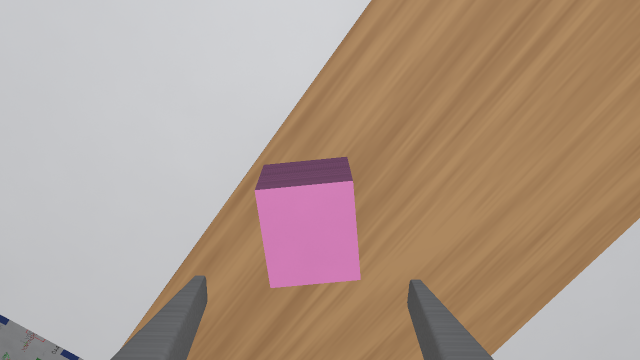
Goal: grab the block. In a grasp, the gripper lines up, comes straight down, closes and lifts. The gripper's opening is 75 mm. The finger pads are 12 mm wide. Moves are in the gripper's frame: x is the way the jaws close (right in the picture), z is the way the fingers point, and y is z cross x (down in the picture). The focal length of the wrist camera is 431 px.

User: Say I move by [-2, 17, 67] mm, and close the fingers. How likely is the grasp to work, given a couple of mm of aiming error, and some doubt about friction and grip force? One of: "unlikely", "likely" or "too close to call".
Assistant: too close to call
